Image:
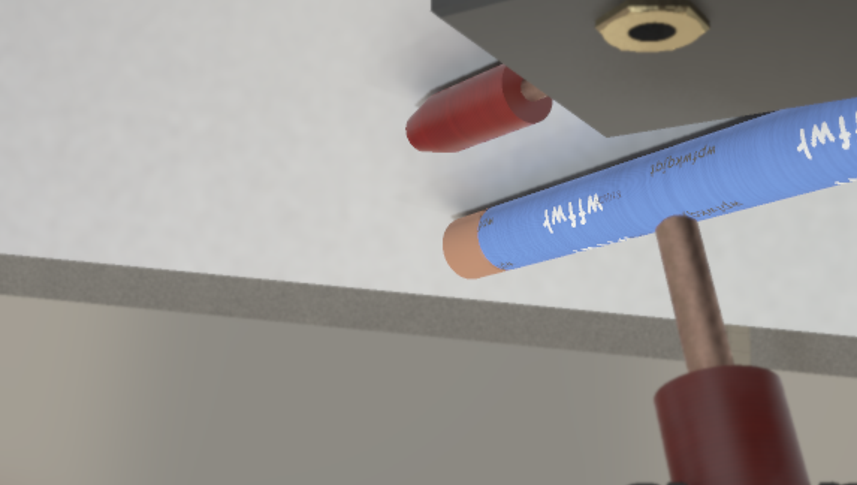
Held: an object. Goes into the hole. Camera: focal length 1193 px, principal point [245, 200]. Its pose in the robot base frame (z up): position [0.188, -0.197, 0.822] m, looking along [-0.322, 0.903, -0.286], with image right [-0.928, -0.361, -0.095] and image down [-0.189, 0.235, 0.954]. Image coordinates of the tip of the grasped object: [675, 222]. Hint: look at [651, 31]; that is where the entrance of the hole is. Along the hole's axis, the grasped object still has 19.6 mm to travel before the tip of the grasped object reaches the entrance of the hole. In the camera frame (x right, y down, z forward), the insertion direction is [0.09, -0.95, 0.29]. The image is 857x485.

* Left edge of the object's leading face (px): [660, 224]
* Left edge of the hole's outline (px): [627, 33]
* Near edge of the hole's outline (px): [651, 21]
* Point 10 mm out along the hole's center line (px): [652, 124]
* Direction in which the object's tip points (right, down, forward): [0.00, -0.82, 0.57]
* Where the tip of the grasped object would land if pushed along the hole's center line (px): [673, 37]
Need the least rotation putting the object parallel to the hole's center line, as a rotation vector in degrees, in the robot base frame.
[-19, -2, 0]
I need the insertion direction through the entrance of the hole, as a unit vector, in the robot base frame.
[0.00, 0.00, -1.00]
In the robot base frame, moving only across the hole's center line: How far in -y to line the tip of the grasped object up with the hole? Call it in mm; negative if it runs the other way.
0
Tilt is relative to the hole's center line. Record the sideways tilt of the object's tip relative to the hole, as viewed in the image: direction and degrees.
Left, 11°
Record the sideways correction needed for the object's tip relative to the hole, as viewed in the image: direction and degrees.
Right, 11°
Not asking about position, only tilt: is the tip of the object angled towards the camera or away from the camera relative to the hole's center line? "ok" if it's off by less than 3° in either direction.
Away
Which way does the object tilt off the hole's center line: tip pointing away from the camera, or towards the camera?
Away
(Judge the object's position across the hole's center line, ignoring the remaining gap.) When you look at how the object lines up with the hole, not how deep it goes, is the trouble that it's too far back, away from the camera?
Yes
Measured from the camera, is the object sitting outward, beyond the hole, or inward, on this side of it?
Outward
